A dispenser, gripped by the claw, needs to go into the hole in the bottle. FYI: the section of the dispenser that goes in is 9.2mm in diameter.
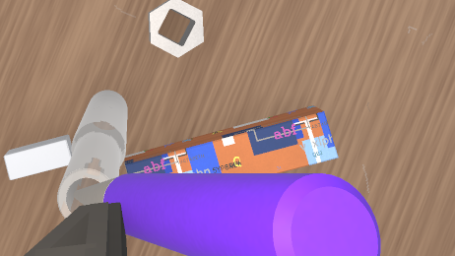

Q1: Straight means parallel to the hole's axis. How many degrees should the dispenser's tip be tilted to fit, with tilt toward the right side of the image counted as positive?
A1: 12.0°
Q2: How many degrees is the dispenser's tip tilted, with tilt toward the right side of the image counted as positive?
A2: -12.0°
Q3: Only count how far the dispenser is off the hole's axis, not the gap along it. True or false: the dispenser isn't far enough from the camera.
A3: True
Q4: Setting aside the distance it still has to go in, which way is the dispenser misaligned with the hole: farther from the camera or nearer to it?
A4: Nearer
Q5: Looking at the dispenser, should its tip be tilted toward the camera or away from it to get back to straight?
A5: toward
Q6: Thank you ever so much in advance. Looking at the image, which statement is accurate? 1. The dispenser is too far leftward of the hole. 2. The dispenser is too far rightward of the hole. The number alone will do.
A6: 1
